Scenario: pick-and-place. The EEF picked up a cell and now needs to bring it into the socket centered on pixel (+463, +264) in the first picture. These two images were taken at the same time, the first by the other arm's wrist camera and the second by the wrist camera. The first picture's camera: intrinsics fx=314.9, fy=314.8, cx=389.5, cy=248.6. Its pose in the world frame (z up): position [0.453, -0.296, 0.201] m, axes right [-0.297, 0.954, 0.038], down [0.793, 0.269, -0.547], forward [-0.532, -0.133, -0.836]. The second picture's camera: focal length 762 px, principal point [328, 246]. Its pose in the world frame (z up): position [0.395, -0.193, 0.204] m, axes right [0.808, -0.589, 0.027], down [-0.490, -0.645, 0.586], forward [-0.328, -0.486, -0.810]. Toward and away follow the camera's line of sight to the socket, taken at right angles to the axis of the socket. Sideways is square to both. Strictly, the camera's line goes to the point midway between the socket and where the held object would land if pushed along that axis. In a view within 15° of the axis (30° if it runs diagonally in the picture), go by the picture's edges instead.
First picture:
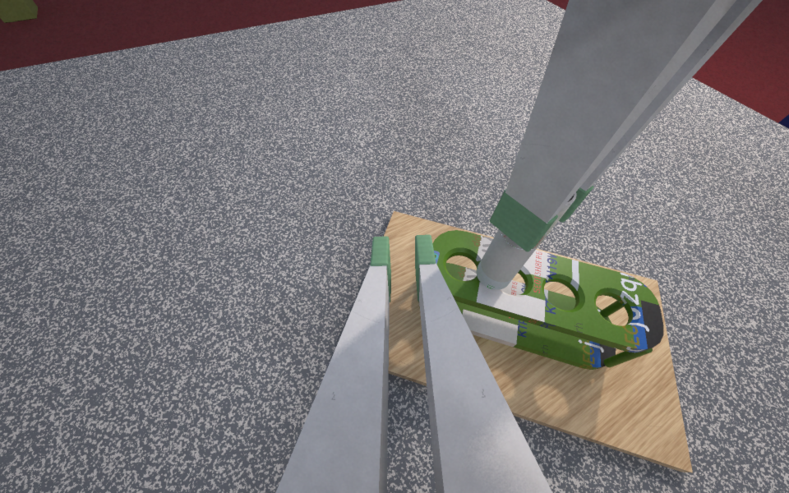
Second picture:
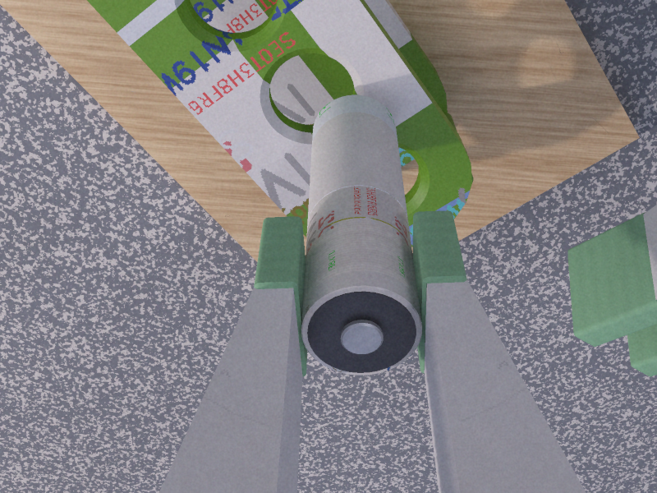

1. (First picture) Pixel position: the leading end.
[493, 274]
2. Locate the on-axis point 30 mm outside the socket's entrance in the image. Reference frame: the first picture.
[477, 232]
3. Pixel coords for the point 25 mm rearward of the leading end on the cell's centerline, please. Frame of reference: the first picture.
[510, 248]
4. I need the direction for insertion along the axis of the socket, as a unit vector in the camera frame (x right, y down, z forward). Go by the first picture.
[-0.04, 0.55, 0.84]
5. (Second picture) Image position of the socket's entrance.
[381, 183]
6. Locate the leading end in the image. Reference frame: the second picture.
[354, 132]
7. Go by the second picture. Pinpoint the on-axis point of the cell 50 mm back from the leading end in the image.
[359, 272]
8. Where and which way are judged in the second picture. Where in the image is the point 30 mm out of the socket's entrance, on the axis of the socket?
[393, 260]
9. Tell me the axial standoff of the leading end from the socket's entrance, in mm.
3 mm
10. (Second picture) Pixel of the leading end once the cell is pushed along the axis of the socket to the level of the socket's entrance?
[353, 126]
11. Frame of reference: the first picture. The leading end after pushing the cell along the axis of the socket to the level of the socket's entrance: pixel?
[491, 277]
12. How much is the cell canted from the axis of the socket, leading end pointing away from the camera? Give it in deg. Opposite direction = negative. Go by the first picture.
-2.1
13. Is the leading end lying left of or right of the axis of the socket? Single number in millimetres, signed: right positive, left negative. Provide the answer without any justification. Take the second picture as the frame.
-5
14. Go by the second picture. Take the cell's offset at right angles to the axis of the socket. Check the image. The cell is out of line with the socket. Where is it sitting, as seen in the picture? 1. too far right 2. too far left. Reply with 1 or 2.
2
